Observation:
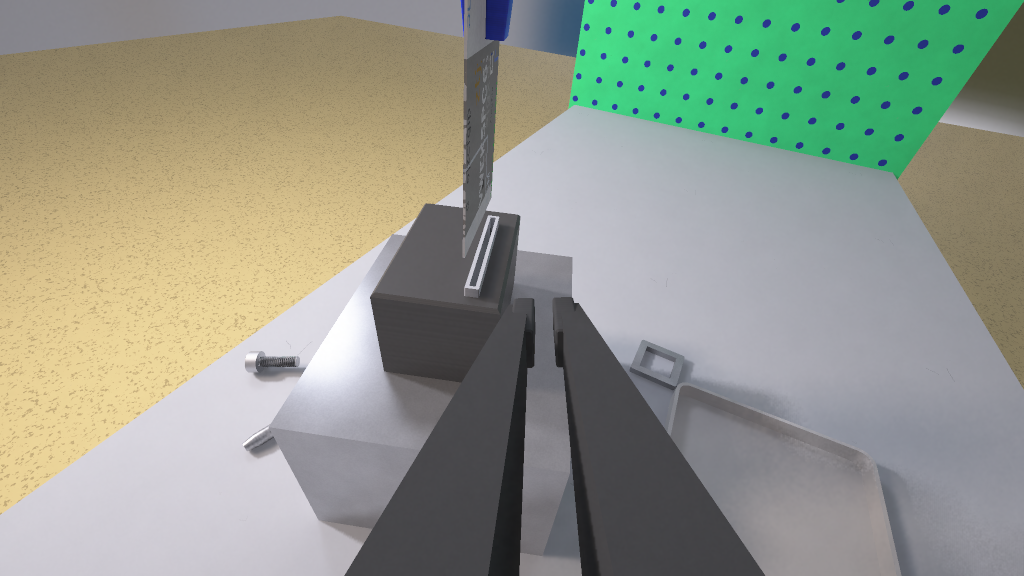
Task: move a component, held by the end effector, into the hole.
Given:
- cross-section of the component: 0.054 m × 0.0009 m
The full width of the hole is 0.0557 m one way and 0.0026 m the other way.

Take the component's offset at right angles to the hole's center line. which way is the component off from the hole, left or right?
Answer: left

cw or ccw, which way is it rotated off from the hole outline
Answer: cw

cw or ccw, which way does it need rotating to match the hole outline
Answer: ccw

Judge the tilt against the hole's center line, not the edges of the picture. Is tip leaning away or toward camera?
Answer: toward

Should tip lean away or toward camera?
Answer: away
